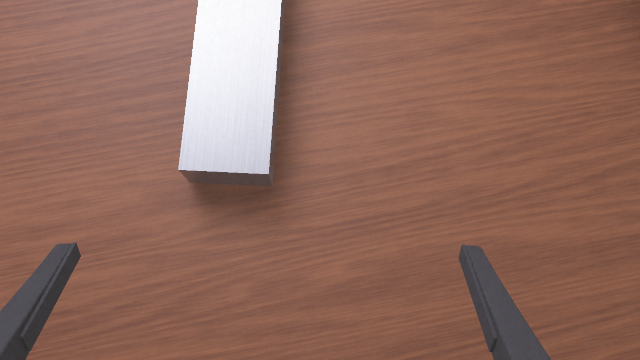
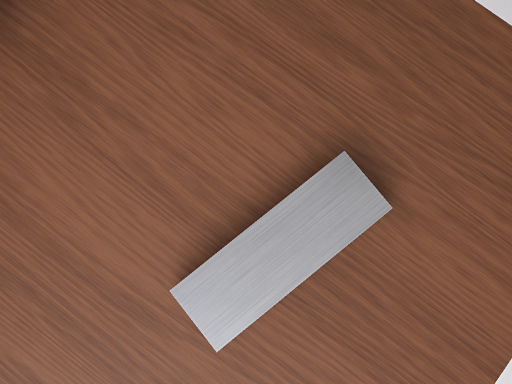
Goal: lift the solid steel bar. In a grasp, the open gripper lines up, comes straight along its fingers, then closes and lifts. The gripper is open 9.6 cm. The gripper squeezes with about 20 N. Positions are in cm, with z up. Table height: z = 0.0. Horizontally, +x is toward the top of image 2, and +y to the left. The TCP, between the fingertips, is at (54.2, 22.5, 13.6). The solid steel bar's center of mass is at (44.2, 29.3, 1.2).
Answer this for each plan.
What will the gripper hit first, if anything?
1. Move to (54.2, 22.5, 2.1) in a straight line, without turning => Nothing
